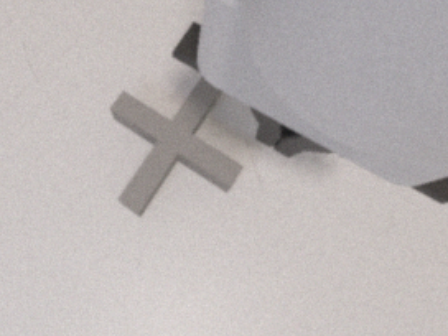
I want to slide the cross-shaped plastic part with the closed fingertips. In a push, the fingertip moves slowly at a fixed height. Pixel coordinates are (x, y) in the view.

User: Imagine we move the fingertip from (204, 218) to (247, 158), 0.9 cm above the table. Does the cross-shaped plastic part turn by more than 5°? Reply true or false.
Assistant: true
